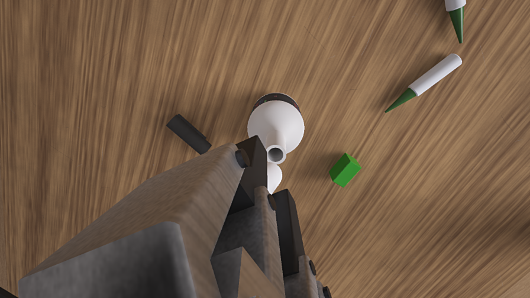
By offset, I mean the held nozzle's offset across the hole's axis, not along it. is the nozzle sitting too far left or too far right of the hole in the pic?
too far right
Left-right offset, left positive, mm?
-1.7 mm
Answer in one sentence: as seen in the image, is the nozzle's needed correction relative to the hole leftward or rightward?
Its needed correction is leftward.
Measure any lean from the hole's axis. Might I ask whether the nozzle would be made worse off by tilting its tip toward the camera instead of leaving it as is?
No
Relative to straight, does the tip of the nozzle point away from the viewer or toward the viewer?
away
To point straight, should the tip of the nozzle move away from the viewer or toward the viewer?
toward
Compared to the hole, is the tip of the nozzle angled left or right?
Right.
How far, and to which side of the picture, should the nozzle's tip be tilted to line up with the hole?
9° to the left
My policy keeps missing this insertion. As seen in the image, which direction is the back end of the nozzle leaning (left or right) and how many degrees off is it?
Left, 9 degrees
